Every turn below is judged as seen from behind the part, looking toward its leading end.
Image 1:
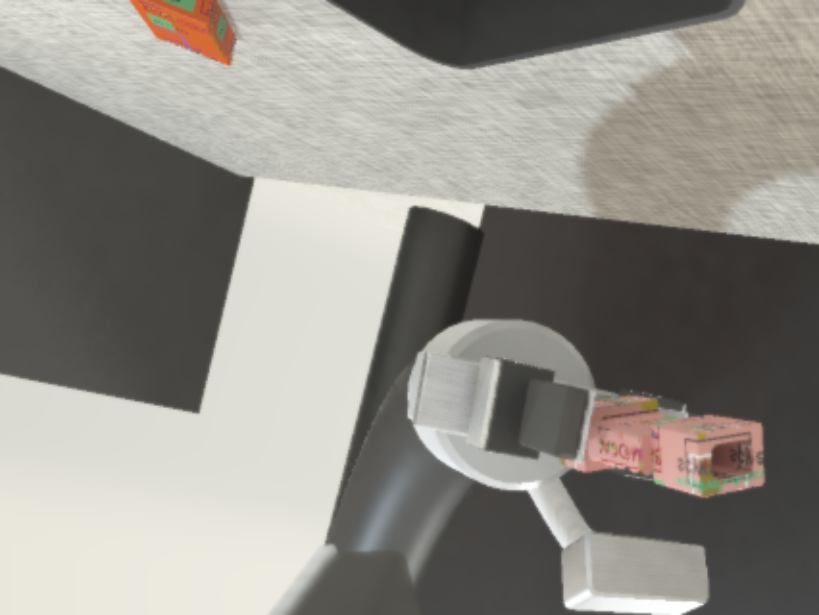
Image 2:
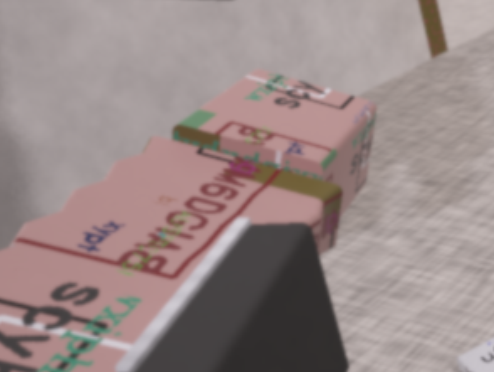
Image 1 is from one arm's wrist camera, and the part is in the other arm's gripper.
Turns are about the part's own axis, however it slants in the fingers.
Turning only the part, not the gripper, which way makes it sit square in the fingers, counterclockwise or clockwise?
counterclockwise
